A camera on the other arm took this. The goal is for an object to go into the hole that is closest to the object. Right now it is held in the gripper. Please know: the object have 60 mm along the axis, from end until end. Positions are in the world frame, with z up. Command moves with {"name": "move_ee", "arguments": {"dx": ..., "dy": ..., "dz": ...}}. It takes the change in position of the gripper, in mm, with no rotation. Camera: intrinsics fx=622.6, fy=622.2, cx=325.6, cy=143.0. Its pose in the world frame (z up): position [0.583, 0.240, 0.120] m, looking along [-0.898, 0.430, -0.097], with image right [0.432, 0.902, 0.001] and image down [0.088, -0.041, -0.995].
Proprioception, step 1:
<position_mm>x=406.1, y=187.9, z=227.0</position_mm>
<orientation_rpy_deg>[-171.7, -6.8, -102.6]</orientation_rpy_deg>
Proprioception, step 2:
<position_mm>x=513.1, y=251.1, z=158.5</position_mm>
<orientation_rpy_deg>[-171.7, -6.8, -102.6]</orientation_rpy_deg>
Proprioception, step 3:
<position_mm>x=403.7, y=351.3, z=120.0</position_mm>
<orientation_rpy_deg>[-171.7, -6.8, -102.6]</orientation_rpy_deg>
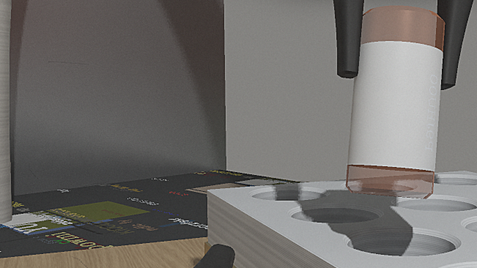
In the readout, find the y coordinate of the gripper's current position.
351.3
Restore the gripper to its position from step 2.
{"name": "move_ee", "arguments": {"dx": 109.4, "dy": -100.2, "dz": 38.5}}
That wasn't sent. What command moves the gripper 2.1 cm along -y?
{"name": "move_ee", "arguments": {"dx": 0.0, "dy": -21.0, "dz": 0.0}}
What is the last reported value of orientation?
[-171.7, -6.8, -102.6]
